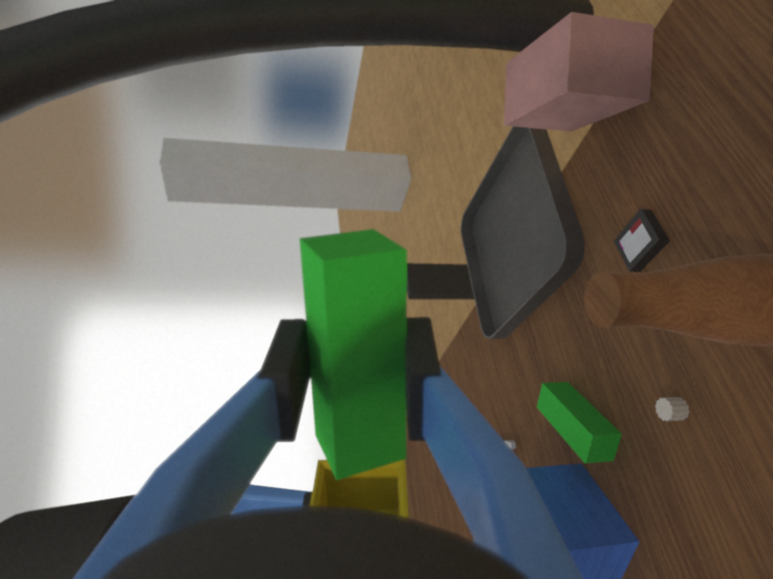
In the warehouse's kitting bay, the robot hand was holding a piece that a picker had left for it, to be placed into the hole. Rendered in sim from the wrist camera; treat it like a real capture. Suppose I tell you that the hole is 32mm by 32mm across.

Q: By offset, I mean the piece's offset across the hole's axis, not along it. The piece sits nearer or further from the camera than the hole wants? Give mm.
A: Nearer, 7.6 mm.

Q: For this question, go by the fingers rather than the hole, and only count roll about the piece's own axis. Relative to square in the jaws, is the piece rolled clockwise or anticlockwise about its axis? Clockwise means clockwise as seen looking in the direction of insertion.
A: Anticlockwise

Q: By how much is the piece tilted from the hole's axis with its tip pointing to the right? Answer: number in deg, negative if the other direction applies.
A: 0

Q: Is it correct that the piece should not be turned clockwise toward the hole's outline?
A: No

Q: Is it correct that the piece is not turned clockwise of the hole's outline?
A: Yes

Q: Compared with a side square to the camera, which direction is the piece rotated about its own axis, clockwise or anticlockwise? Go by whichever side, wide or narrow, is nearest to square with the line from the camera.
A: Anticlockwise
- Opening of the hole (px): (359, 491)
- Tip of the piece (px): (359, 447)
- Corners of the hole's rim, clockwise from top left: (324, 464), (397, 463), (400, 522), (315, 523)
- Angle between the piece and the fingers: 92 deg
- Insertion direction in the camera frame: [0.01, 0.93, 0.38]
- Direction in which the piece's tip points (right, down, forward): [0.01, 0.92, 0.38]
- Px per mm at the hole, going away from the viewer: 1.8

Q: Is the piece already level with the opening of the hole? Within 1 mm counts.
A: No
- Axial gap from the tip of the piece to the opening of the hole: 28.2 mm
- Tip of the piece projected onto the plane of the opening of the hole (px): (361, 505)
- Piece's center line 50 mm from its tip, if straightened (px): (354, 326)
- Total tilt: 0 deg
